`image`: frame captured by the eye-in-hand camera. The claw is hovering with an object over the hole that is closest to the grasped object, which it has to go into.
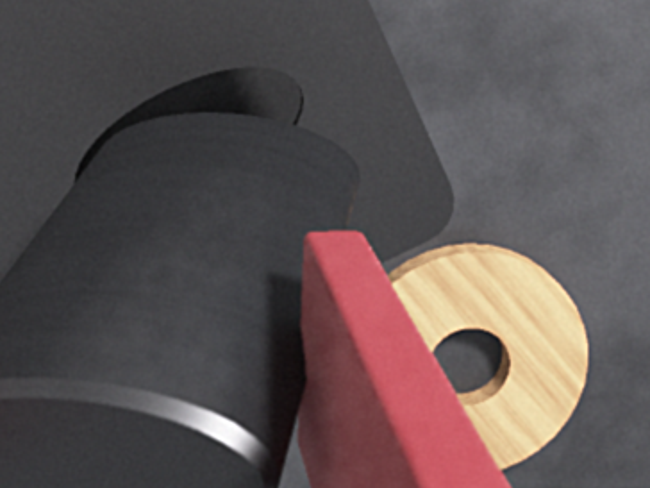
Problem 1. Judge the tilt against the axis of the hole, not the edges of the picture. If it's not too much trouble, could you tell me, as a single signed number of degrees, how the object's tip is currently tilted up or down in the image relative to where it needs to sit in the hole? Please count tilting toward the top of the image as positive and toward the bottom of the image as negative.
+7°
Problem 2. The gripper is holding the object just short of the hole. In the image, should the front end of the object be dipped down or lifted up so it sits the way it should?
down
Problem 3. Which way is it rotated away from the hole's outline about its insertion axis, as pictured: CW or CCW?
CW
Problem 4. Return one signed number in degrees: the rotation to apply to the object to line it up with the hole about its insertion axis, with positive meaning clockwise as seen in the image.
-26
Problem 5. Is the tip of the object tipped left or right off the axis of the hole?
Right
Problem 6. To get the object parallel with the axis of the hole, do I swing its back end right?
Yes
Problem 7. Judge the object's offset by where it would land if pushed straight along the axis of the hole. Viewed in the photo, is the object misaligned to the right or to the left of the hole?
Right
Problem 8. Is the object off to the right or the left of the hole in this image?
The right
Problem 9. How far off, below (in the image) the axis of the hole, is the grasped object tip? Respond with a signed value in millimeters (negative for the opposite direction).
-2
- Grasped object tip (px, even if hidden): [228, 166]
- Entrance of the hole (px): [188, 143]
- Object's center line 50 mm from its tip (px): [138, 344]
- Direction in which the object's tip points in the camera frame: [0.21, -0.40, 0.89]
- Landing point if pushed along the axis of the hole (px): [216, 129]
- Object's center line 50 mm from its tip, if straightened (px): [269, 292]
